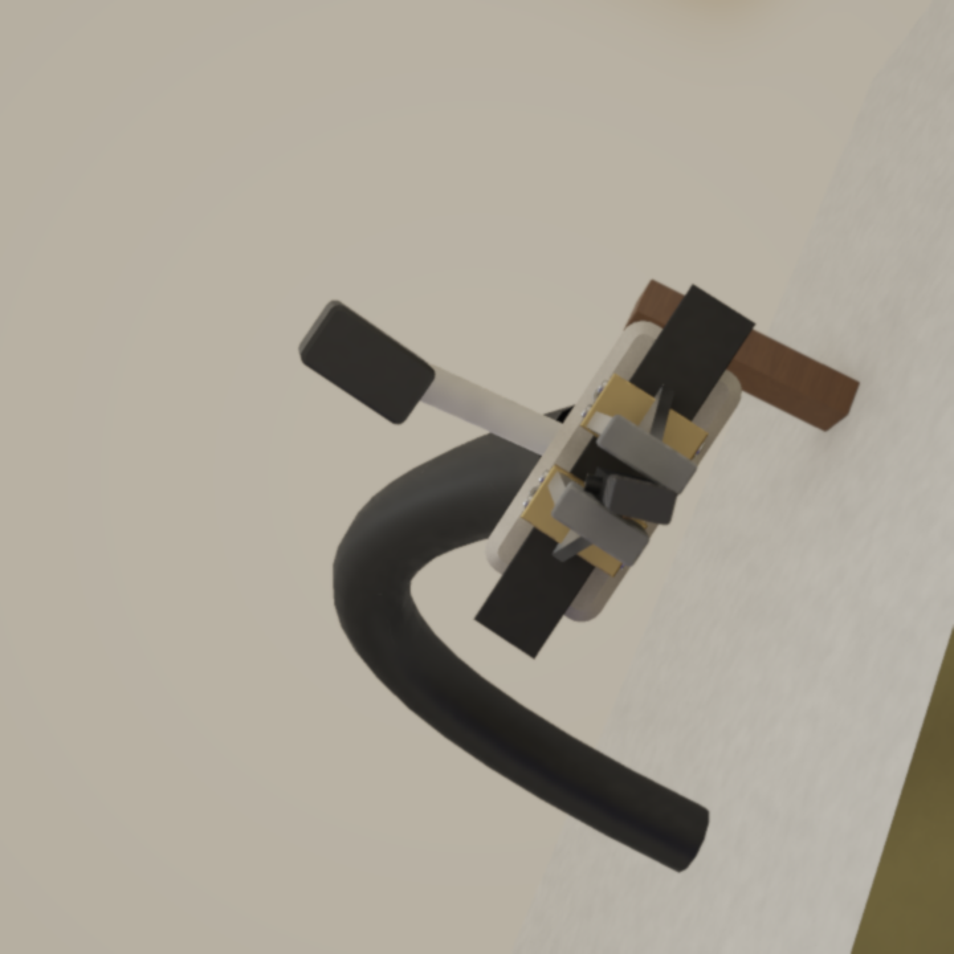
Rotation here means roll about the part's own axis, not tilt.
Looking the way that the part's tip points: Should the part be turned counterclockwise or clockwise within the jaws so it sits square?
Counterclockwise
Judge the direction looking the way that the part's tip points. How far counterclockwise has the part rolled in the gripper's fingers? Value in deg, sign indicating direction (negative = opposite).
-20
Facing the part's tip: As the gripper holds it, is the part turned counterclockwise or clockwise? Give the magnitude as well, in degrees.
20 degrees counterclockwise
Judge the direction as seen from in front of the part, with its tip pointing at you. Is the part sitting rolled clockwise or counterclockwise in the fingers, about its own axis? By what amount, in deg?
20 degrees counterclockwise
